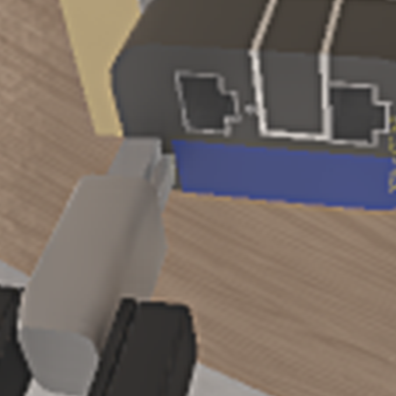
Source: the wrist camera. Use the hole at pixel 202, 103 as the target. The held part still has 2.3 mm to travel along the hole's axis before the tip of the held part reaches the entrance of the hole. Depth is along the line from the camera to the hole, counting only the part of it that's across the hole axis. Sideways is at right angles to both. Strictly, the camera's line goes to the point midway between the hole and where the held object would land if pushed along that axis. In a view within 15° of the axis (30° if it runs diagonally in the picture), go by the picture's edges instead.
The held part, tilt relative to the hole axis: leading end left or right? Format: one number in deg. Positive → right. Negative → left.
-0.6
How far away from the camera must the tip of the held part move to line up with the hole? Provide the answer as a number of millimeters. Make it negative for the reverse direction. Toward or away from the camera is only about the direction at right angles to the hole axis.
-17.7
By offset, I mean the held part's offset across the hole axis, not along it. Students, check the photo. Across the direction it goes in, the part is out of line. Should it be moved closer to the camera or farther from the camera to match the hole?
Closer
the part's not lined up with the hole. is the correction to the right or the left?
to the right
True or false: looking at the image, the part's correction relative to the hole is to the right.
True
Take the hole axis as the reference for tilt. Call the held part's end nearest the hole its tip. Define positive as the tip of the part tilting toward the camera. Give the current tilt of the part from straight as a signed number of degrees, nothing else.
-8.8
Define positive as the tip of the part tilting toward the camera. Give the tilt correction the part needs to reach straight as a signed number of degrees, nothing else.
8.8
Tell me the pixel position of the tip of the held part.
(146, 163)
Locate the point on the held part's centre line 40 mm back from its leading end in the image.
(80, 322)
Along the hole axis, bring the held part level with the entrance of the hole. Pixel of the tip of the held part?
(150, 154)
